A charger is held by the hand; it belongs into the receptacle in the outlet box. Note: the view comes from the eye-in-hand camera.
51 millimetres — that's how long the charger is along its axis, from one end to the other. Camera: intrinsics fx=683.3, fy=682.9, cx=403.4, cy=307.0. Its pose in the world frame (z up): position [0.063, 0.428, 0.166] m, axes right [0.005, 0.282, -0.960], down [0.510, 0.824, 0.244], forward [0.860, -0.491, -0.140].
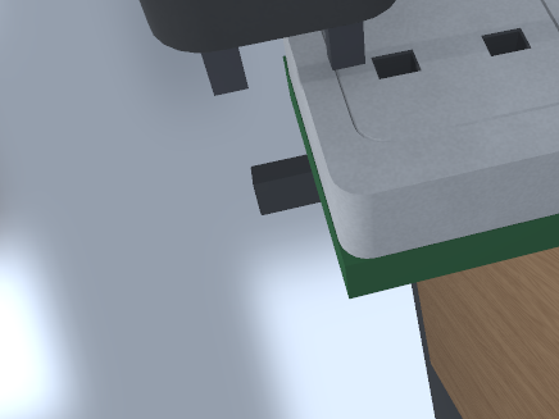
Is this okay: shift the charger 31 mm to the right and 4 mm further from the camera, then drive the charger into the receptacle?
Yes. It's already straight, so go ahead.
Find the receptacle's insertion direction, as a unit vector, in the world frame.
[1.00, -0.05, 0.00]
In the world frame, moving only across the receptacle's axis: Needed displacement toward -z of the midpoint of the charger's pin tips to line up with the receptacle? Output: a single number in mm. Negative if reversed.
31
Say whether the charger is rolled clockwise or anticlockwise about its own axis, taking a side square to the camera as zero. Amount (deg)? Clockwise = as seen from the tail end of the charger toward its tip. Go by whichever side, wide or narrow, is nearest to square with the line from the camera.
Anticlockwise, 5°
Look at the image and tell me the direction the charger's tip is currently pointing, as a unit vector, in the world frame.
[1.00, -0.05, 0.00]
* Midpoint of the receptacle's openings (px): (451, 52)
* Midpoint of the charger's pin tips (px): (289, 74)
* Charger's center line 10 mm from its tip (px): (281, 29)
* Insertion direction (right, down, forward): [-0.01, 0.47, 0.88]
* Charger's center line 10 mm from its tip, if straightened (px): (281, 29)
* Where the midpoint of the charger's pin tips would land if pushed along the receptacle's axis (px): (289, 74)
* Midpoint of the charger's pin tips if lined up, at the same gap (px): (451, 52)
